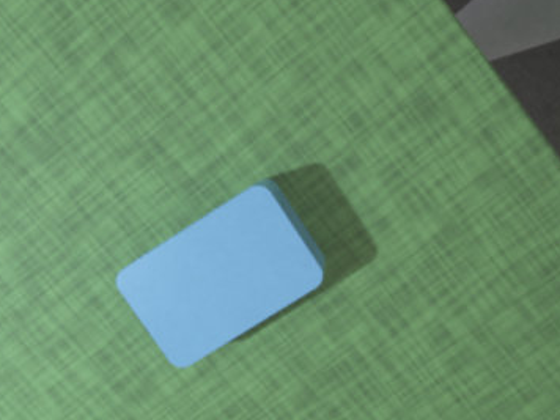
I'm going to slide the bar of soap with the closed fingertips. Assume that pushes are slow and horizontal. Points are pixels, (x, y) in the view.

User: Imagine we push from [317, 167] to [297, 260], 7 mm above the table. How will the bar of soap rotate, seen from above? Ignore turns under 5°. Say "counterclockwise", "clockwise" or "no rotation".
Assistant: clockwise
